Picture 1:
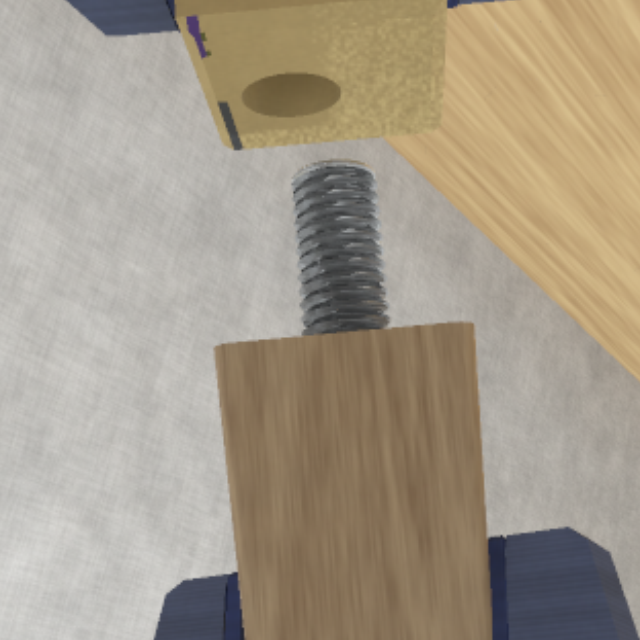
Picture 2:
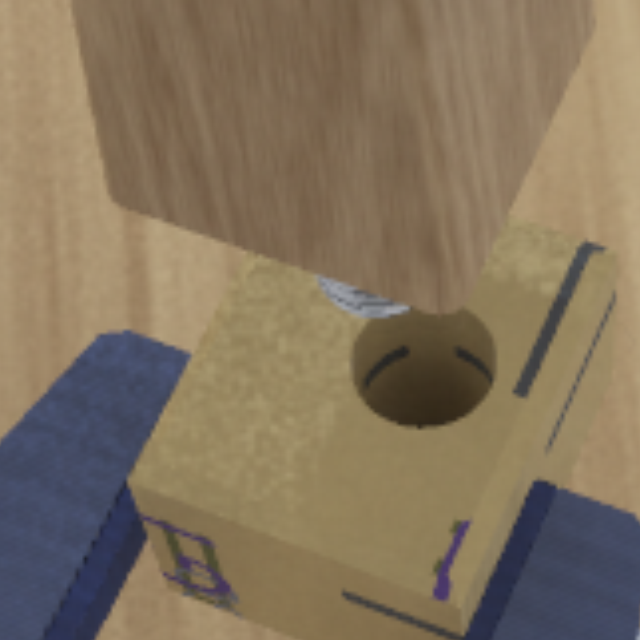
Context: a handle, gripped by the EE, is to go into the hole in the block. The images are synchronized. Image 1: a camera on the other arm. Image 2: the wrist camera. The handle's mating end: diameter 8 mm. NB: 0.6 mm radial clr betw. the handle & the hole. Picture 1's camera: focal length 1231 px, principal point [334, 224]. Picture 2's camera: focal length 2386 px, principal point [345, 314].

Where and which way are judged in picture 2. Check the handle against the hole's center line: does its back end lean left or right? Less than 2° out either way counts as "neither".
neither

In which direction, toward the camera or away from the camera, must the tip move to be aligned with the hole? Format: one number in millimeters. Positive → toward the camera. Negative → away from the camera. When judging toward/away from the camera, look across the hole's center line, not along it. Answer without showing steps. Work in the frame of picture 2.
3.1

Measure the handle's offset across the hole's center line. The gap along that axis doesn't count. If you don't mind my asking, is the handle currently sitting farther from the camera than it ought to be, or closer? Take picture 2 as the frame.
farther

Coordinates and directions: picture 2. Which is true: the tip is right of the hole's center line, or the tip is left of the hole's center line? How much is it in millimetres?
left, 2.0 mm

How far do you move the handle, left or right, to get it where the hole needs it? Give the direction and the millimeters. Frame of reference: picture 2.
2.0 mm right
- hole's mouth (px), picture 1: [291, 95]
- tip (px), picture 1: [333, 175]
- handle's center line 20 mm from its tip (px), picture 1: [351, 390]
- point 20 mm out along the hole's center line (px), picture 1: [304, 304]
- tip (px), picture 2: [378, 263]
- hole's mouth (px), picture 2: [423, 362]
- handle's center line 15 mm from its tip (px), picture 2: [357, 129]
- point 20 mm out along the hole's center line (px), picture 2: [406, 195]
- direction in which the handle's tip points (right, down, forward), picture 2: [0.09, 0.48, 0.87]
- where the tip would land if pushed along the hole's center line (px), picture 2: [386, 323]
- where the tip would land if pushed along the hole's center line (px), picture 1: [328, 100]

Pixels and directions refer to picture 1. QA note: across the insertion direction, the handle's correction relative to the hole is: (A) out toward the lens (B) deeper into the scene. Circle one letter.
A

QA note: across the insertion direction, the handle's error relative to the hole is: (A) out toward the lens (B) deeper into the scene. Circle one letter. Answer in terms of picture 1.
B
